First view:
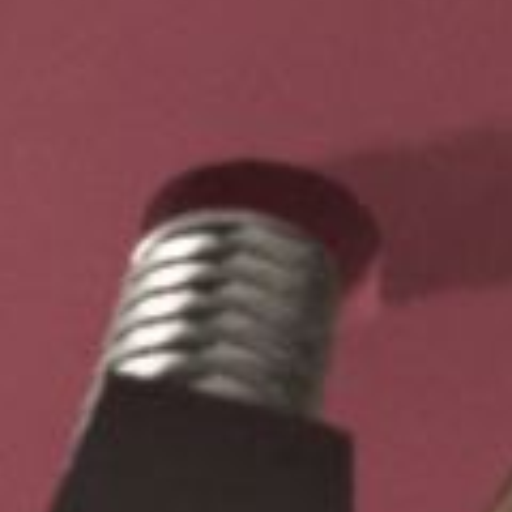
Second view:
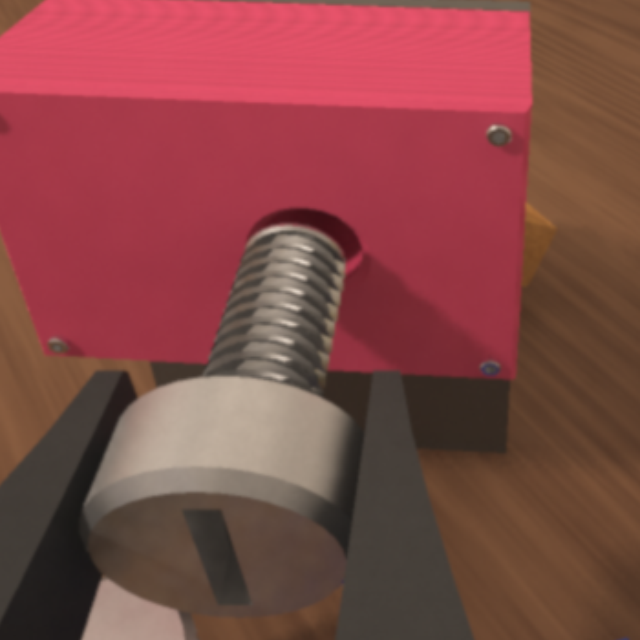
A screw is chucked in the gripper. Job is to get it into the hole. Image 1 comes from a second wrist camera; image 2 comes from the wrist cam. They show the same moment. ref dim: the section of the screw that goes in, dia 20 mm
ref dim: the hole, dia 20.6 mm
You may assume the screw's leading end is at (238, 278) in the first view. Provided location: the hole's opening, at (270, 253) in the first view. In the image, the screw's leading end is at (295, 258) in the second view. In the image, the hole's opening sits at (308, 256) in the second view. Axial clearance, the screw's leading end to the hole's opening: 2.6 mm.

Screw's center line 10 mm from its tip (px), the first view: (216, 365)
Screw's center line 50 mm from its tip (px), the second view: (224, 541)
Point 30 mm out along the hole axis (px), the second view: (264, 390)
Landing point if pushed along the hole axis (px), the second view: (299, 248)
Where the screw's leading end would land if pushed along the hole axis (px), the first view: (245, 256)
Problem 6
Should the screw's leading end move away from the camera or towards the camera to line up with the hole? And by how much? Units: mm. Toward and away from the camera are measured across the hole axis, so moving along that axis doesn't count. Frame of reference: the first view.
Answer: Towards, 1.4 mm
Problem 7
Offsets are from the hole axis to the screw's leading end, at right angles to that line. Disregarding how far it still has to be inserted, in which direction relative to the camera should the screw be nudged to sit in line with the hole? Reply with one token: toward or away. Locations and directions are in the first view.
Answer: toward
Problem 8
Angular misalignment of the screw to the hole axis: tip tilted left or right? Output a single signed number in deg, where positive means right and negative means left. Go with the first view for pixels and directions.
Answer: -4
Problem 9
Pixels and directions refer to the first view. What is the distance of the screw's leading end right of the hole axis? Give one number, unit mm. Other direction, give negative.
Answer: -2.1
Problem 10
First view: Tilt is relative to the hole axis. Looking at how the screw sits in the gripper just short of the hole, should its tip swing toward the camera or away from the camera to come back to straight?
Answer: Its tip should swing 3° toward the camera.
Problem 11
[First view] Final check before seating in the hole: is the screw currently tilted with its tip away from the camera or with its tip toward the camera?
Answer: It is tilted with its tip 3° away from the camera.
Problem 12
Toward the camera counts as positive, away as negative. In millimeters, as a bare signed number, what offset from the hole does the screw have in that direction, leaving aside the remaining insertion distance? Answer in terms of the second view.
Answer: 1.3
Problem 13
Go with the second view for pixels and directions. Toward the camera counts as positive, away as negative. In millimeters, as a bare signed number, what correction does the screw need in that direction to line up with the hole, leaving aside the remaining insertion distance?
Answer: -1.3
